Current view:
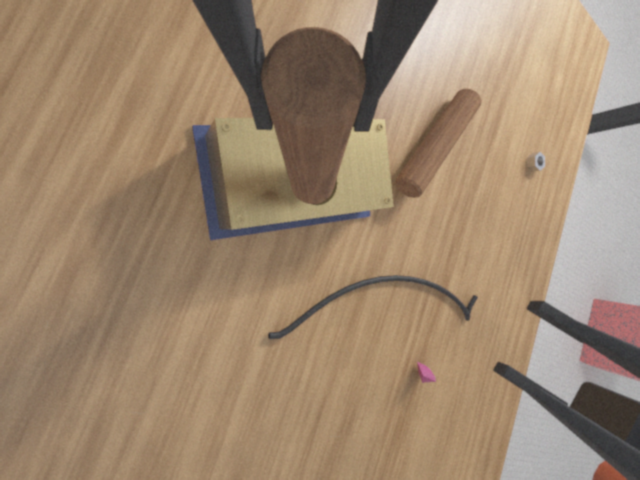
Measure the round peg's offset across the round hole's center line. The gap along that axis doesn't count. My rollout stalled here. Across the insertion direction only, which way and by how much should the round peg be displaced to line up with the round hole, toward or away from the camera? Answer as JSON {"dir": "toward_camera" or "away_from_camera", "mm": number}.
{"dir": "away_from_camera", "mm": 10.2}
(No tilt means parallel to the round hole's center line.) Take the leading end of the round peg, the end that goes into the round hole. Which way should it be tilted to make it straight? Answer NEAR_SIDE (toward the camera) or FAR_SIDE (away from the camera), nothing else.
NEAR_SIDE
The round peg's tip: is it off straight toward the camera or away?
Away, by 23°.
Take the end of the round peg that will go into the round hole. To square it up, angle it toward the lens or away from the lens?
Toward the lens
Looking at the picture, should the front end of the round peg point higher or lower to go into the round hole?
higher
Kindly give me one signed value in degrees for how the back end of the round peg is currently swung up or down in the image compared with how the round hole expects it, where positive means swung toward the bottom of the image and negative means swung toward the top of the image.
-13°
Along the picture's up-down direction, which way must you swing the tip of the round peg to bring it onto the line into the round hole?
Upward
